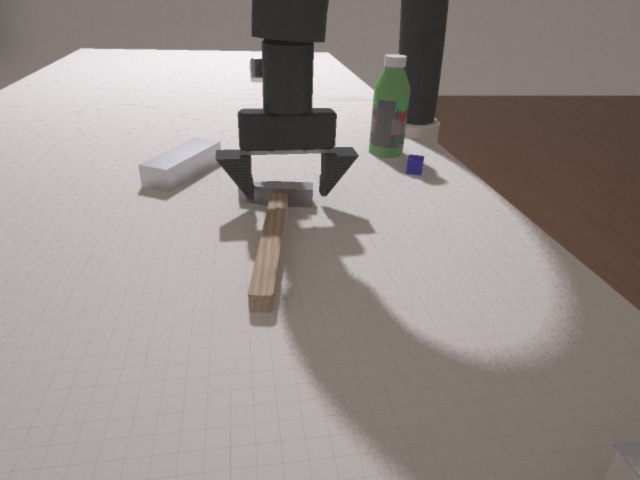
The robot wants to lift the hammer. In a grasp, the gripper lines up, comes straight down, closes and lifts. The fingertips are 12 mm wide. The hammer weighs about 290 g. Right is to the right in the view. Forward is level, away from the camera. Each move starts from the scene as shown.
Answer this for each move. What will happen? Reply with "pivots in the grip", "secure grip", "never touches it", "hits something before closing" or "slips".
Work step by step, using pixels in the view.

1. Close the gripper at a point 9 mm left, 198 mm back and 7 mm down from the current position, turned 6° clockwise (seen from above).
Open fingertips: (211, 307) and (309, 305)
Their height above the table: 7 mm
Way in: clear.
The fingers overlap it by 10 mm from their tips.
Width at the pads: 19 mm
Once gripped, the pads press on it head-on.
Weight: about 290 g
Center of mass: (281, 199), 191 mm horizontally from the middle of where it's gripped
That's more twist than the pads can resist.
Answer: pivots in the grip

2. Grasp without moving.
Open fingertips: (253, 196) and (320, 194)
Their height above the table: 13 mm
Way in: clear.
The fingers overlap it by 8 mm from their tips.
Width at the pads: 60 mm
Once gripped, the pads press on it about 15° from head-on.
Weight: about 290 g
Center of mass: (281, 199), 10 mm horizontally from the middle of where it's gripped
The pads can hold that.
Answer: secure grip

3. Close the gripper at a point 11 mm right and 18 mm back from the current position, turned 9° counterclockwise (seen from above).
Open fingertips: (263, 206) and (328, 198)
Their height above the table: 13 mm
Way in: clear.
The fingers overlap it by 3 mm from their tips.
Width at the pads: 19 mm
Once gripped, the pads press on it head-on.
Weight: about 290 g
Center of mass: (281, 199), 20 mm horizontally from the middle of where it's gripped
The pads can hold that.
Answer: secure grip

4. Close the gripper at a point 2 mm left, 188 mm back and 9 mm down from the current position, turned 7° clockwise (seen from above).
Open fingertips: (222, 300) and (317, 300)
Their height above the table: 5 mm
Way in: clear.
The fingers overlap it by 12 mm from their tips.
Width at the pads: 19 mm
Once gripped, the pads press on it head-on.
Weight: about 290 g
Center of mass: (281, 199), 183 mm horizontally from the middle of where it's gripped
That's more twist than the pads can resist.
Answer: pivots in the grip

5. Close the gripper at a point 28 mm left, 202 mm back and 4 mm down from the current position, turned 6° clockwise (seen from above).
Open fingertips: (183, 306) and (283, 304)
Their height above the table: 10 mm
Way in: clear.
The fingers overlap it by 7 mm from their tips.
They meet a corner or a slope.
That's too steep for friction to hold.
Answer: slips
